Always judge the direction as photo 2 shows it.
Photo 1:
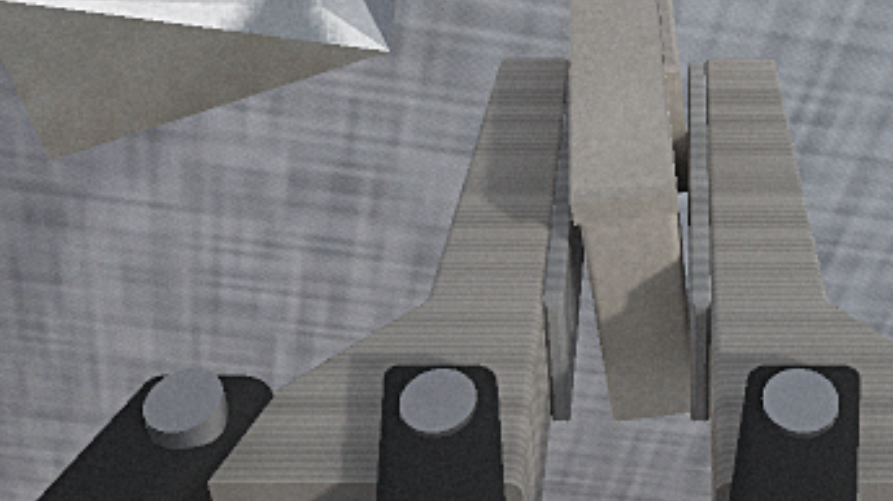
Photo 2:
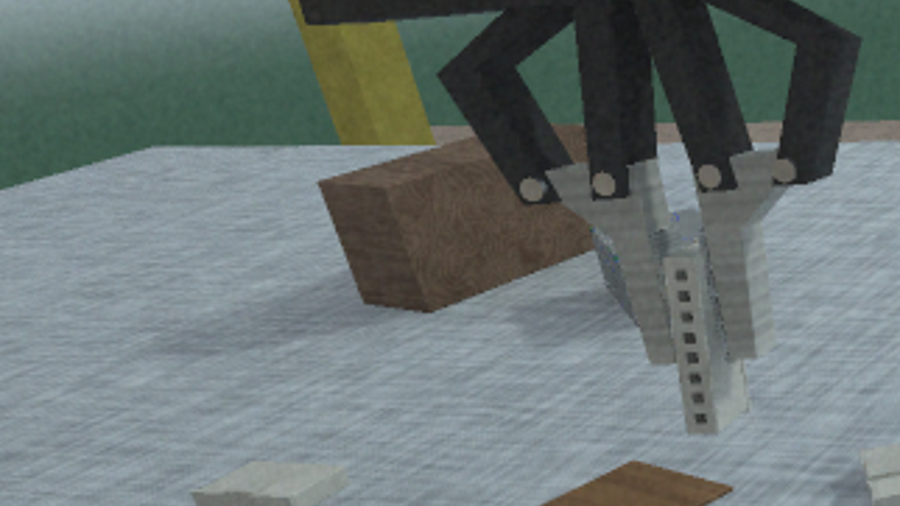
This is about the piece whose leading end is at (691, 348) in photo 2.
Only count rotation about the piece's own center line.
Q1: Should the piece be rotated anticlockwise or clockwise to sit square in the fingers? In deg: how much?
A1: 4° anticlockwise

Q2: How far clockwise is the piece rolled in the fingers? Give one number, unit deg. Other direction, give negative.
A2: 4
